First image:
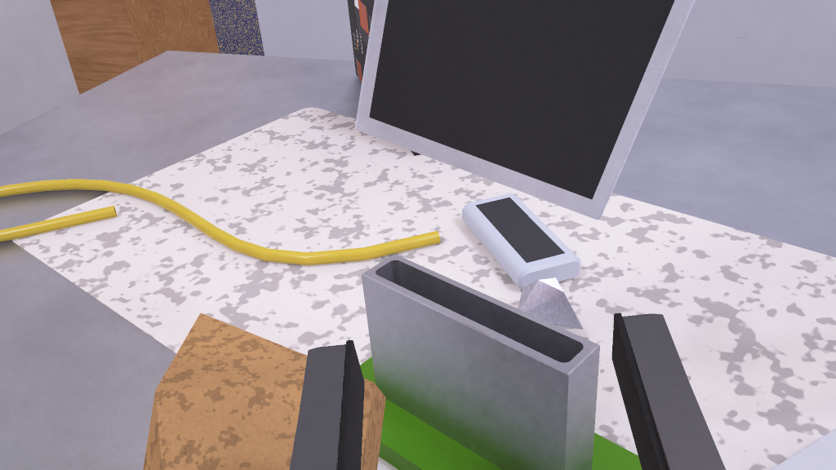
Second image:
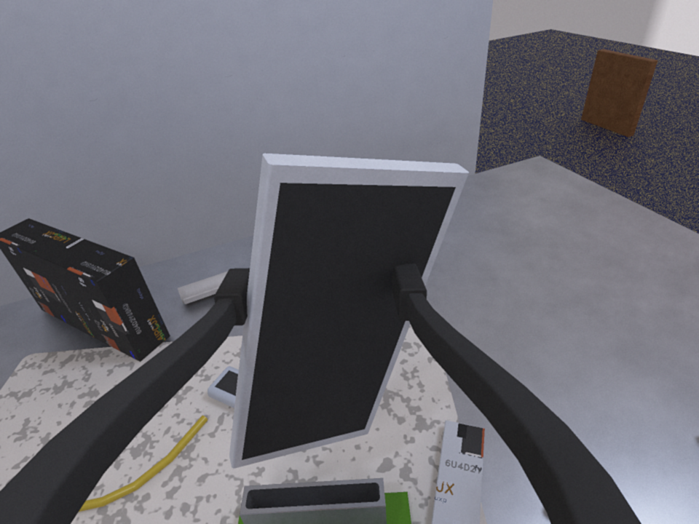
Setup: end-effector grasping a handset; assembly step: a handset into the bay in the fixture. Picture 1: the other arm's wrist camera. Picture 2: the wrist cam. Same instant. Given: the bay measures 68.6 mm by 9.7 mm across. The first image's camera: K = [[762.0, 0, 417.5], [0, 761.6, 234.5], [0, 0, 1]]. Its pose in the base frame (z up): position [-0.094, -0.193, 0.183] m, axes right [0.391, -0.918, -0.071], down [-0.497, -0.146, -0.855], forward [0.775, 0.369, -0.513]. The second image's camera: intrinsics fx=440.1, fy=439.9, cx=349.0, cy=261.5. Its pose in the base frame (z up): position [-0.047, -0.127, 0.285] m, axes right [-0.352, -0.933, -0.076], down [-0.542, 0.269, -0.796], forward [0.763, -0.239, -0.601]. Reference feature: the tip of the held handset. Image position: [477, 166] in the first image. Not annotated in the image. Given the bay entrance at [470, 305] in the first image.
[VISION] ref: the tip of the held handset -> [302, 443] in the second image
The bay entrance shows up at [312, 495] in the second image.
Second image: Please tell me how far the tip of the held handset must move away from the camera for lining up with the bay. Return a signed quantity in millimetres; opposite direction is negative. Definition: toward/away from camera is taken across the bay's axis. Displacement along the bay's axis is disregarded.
-4
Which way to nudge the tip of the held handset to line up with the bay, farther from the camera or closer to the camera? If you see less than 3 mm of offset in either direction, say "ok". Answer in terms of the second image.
closer
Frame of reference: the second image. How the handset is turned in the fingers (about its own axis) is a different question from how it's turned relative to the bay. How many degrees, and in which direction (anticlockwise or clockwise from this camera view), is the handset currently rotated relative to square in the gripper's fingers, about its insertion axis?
22°, anticlockwise
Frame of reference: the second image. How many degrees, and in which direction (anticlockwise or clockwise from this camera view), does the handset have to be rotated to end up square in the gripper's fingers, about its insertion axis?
22°, clockwise
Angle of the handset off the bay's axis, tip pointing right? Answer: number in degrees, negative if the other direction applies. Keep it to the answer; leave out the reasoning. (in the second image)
-17
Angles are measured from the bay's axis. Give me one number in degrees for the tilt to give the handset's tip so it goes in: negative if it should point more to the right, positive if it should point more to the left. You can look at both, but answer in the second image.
-17°
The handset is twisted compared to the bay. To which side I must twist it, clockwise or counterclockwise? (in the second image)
Clockwise
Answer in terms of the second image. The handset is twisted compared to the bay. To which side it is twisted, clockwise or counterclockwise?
Counterclockwise
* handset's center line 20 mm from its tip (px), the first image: [496, 98]
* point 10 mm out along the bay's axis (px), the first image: [469, 276]
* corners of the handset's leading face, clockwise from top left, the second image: [228, 453], [362, 421], [369, 433], [231, 469]
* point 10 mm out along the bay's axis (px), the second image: [310, 486]
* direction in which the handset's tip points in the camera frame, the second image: [-0.21, 0.82, 0.54]
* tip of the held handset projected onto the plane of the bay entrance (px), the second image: [314, 486]
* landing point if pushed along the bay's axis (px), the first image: [481, 299]
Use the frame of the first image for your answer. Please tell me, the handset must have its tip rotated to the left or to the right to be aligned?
To the right.
